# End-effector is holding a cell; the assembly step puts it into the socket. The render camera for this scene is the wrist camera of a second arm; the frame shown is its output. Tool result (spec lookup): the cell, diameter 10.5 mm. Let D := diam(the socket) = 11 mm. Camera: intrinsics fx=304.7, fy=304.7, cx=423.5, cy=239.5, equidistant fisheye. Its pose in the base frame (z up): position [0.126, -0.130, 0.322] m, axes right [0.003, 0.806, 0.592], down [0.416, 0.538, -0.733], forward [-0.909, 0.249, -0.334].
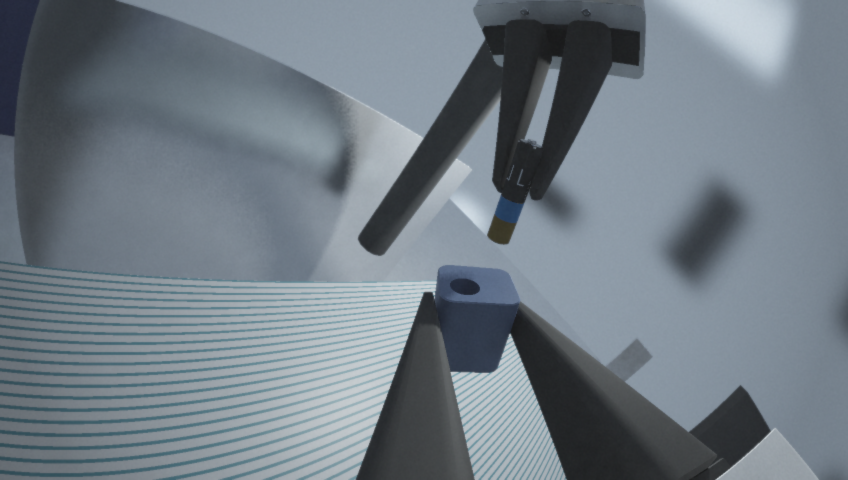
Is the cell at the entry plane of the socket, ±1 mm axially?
no
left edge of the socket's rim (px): (450, 283)
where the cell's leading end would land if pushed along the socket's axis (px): (494, 253)
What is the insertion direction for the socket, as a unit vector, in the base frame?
[0.00, 0.52, -0.86]
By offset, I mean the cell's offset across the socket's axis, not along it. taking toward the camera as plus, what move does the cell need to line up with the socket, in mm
+32.1 mm
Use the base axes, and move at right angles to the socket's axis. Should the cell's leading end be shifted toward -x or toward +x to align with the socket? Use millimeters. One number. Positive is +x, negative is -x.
28.5
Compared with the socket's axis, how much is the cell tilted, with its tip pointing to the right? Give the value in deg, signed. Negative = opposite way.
-8
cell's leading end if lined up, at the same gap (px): (468, 268)
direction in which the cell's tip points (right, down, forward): [-0.21, 0.84, 0.49]
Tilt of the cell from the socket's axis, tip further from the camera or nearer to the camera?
further
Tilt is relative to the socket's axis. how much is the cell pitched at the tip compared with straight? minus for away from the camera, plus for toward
-3°
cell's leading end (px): (497, 238)
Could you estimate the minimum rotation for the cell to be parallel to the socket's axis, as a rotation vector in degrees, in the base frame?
[7, -5, -3]
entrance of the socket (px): (465, 286)
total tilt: 9°
